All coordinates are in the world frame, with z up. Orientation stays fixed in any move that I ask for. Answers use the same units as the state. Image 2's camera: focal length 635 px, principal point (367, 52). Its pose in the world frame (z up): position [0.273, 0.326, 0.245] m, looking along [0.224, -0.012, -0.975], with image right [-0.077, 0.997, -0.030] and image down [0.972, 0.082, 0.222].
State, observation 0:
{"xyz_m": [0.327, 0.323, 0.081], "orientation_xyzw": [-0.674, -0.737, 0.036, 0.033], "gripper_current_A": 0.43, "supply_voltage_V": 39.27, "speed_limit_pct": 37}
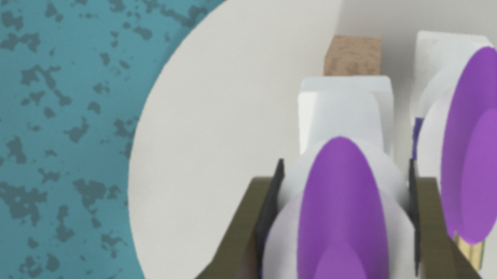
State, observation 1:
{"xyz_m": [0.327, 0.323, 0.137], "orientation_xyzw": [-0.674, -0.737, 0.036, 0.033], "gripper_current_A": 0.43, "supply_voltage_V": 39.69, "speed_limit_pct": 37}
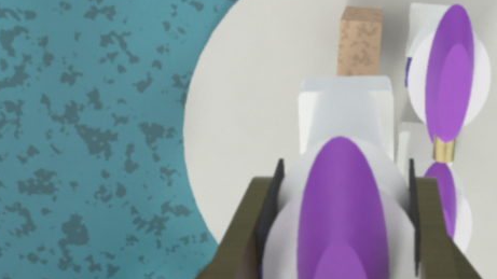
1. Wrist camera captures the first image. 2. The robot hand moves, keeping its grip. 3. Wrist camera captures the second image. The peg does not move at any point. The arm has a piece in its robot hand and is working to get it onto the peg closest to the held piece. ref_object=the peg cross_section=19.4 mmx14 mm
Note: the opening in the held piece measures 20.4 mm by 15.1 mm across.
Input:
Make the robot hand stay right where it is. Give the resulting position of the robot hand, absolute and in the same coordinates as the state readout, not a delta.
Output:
[0.327, 0.323, 0.137]
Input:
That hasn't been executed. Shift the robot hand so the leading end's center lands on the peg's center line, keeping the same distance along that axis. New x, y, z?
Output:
[0.322, 0.323, 0.137]
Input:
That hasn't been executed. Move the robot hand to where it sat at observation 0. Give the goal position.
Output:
[0.327, 0.323, 0.081]
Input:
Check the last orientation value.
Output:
[-0.674, -0.737, 0.036, 0.033]
